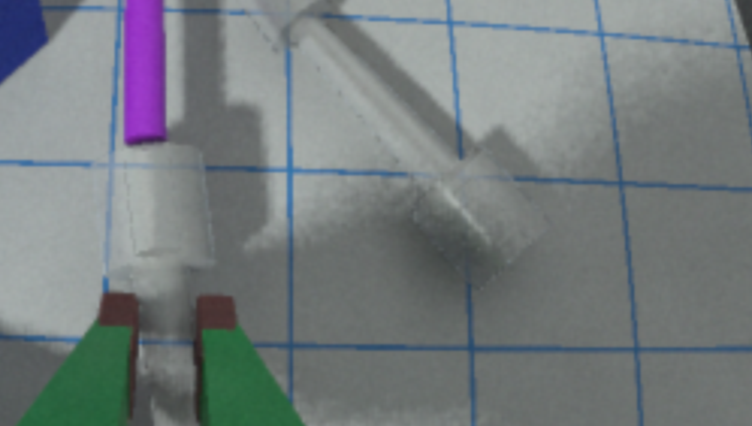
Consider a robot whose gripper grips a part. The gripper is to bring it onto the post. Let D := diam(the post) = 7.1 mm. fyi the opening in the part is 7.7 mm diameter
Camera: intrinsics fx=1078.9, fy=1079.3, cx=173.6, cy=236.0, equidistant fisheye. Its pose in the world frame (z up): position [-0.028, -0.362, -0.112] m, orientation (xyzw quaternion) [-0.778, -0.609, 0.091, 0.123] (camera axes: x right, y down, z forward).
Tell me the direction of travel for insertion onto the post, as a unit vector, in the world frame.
[-0.97, 0.22, 0.00]
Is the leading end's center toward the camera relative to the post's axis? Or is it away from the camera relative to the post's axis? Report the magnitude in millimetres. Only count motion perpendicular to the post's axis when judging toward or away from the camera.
0.2 mm away
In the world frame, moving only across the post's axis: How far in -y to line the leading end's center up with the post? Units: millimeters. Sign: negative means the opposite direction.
0.1
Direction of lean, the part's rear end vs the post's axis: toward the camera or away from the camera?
Away
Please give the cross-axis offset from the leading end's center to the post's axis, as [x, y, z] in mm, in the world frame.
[0.0, -0.1, 0.2]
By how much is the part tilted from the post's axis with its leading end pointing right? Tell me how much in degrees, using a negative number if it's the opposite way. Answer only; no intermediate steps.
-6
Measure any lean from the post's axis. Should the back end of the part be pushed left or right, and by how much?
Left, 6°
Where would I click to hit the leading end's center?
(146, 158)
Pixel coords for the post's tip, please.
(145, 142)
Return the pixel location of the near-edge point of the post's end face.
(145, 134)
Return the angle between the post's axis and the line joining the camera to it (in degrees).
67
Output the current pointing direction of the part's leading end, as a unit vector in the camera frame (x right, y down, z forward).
[-0.12, -0.97, 0.19]
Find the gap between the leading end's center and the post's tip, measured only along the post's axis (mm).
2.9
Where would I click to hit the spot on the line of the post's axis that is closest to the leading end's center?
(145, 158)
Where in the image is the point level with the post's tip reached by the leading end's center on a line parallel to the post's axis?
(146, 142)
